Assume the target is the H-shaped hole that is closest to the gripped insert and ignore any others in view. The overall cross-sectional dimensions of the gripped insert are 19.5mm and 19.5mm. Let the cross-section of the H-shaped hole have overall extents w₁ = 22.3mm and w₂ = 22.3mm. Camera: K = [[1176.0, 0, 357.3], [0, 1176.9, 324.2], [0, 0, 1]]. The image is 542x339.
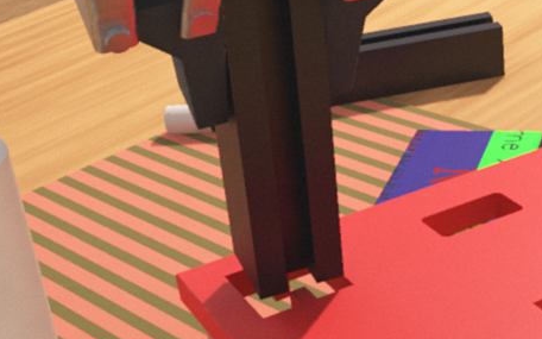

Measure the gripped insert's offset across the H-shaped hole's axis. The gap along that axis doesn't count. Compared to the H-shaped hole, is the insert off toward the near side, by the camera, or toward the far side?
Toward the far side, 1.0 mm.

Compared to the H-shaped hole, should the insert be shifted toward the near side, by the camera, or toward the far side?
Toward the near side, 1.0 mm.

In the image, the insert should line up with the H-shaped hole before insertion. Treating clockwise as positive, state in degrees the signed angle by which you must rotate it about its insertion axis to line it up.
-6°

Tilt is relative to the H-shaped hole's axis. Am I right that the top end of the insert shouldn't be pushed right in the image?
Yes

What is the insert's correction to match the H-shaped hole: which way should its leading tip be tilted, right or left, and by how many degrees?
Right, 2 degrees

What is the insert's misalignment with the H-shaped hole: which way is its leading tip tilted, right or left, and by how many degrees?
Left, 2 degrees

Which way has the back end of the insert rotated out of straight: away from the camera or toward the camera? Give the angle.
Toward the camera, 7°
